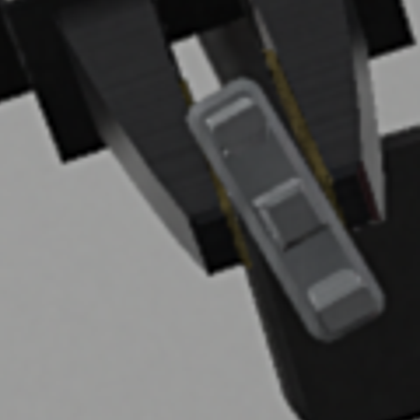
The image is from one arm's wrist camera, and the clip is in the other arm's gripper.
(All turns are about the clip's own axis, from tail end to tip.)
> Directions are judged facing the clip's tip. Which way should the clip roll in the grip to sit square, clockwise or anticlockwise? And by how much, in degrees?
clockwise, 11 deg
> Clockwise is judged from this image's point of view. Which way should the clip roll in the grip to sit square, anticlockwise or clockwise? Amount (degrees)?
clockwise, 11 deg
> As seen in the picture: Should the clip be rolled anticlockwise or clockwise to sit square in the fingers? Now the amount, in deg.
clockwise, 11 deg
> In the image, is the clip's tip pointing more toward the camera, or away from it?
toward
